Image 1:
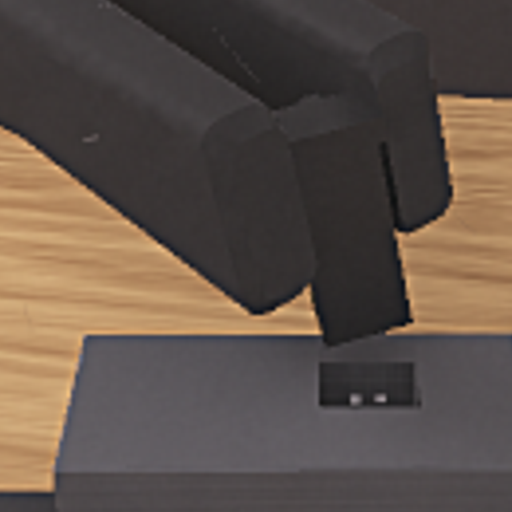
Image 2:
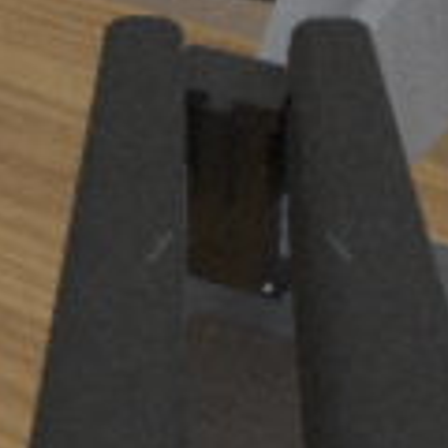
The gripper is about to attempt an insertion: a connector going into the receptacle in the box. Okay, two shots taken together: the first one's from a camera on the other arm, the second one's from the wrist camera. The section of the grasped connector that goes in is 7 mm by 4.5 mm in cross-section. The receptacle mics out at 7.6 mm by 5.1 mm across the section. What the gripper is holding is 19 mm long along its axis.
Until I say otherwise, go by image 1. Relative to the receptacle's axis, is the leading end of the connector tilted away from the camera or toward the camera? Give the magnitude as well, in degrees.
1° away
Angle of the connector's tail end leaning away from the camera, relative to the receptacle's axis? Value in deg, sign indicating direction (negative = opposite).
-1
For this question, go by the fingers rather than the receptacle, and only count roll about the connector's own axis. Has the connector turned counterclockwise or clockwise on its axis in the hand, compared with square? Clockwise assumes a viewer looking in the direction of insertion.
clockwise
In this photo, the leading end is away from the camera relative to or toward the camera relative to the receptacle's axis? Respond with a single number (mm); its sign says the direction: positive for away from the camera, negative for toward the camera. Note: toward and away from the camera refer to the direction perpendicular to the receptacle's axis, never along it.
3.6
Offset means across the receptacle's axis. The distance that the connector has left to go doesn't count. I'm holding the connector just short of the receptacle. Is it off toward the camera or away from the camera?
It's off away from the camera.
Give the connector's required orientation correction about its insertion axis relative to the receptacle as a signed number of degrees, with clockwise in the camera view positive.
10°
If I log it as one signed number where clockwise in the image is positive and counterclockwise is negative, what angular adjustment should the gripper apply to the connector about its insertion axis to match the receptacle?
10°
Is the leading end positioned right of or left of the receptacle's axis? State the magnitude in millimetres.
0.5 mm left
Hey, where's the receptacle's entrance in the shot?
(368, 384)
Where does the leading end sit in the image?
(363, 320)
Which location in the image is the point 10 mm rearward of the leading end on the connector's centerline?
(340, 216)
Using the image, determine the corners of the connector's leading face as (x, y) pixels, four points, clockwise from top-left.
(314, 315), (399, 291), (414, 326), (326, 351)
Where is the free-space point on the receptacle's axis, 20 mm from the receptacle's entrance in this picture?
(376, 160)
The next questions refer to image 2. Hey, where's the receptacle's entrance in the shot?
(252, 270)
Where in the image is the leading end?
(226, 267)
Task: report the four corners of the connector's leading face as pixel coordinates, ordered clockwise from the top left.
(194, 236), (279, 260), (260, 299), (173, 274)
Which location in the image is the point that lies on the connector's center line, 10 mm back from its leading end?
(230, 168)
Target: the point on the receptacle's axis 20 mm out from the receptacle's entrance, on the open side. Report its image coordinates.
(214, 58)
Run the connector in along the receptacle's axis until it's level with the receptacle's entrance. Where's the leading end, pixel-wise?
(233, 299)
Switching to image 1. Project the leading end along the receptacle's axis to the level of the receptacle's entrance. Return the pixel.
(362, 352)
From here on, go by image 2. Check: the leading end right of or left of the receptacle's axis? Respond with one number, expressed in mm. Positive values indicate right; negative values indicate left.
-1.9
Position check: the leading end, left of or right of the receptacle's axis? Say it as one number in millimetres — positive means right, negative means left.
-1.9
